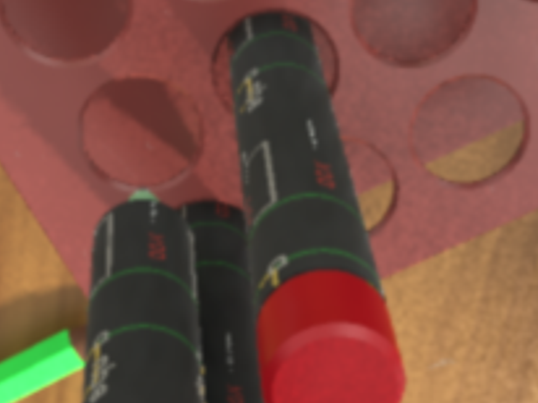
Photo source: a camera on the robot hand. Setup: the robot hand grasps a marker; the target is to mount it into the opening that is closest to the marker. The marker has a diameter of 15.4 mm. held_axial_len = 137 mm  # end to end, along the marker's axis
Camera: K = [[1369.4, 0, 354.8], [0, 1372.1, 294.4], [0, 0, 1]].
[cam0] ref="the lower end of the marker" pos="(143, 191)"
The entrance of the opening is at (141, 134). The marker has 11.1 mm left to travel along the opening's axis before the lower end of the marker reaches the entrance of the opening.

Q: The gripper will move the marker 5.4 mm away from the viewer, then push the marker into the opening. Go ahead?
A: No. That move goes the wrong way. Move the marker 5.4 mm toward the viewer. Then slide it straight in.
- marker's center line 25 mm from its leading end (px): (143, 263)
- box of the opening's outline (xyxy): [81, 78, 200, 188]
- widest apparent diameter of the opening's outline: 119 px
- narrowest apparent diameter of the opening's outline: 109 px
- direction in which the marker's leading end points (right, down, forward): [-0.13, -0.50, 0.86]
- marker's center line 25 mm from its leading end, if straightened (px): (139, 261)
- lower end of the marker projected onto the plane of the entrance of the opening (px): (144, 164)
